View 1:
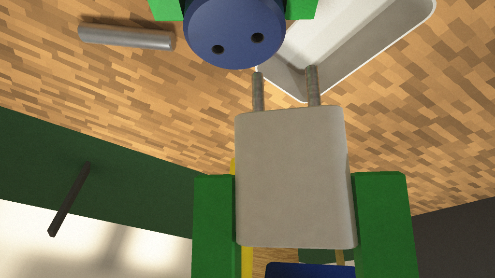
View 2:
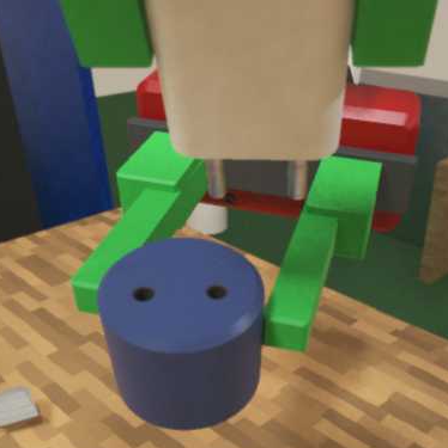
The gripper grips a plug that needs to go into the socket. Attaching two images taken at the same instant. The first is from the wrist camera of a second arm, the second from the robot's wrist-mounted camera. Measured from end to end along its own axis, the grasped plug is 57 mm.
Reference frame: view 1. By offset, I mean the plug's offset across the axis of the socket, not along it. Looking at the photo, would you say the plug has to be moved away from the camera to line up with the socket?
Yes

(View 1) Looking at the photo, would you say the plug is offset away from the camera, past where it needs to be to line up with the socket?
No

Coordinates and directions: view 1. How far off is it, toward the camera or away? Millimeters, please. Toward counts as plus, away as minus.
+11 mm

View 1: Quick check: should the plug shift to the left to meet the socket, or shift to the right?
It should shift to the left.

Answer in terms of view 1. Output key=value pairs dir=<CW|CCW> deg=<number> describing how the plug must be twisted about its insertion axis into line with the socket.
dir=CCW deg=6

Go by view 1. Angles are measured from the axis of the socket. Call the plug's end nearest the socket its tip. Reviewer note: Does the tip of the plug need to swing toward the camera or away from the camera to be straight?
The tip needs to swing 11° away from the camera.
